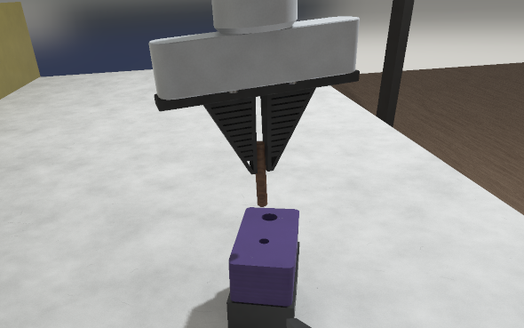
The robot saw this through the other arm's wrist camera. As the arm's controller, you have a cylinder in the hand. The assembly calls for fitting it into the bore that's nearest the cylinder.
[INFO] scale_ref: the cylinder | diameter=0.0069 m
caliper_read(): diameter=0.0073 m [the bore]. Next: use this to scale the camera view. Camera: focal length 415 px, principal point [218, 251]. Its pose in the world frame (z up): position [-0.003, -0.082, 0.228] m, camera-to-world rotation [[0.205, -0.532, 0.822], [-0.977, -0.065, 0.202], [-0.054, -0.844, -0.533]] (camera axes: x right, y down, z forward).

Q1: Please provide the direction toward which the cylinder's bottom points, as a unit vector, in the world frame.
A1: [0.02, -0.05, -1.00]

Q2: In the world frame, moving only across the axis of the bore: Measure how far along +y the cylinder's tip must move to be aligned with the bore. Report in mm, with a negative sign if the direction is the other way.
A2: -1

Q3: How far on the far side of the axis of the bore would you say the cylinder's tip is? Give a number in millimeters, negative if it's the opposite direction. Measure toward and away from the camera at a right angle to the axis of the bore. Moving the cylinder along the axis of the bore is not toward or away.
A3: -2

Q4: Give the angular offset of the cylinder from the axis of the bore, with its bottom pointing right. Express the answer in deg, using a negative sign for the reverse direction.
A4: 3.0

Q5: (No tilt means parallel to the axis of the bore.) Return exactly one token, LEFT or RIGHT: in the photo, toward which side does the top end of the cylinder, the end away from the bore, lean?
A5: LEFT

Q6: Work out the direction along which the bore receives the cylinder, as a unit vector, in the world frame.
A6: [0.00, 0.00, -1.00]

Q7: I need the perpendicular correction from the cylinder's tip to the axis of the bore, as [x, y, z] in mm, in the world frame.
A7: [2.1, -0.9, 0.0]

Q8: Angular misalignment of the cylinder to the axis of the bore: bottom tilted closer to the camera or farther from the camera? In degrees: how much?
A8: Farther, 0.8°
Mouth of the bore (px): [264, 241]
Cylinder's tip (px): [262, 205]
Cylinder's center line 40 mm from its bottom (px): [259, 147]
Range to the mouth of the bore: 29.8 cm
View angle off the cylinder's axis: 63.2°
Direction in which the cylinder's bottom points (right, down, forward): [0.11, 0.84, 0.54]
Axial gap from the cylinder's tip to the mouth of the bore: 29 mm
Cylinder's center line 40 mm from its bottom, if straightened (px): [262, 147]
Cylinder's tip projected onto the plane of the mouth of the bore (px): [262, 242]
